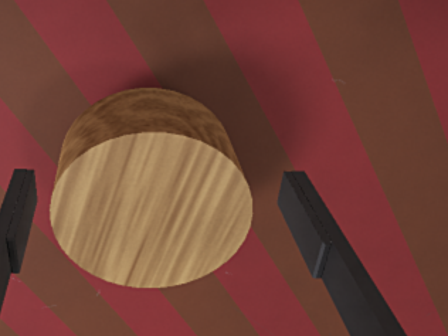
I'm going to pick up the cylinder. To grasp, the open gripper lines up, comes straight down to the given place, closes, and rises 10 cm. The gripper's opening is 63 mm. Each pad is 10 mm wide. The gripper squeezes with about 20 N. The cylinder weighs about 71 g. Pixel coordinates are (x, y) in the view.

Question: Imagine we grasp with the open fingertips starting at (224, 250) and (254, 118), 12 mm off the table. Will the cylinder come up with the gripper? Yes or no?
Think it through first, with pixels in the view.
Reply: Way in: clear.
The fingers overlap it by 20 mm from their tips.
They only catch its edge, so the first finger pushes it aside.
Answer: No
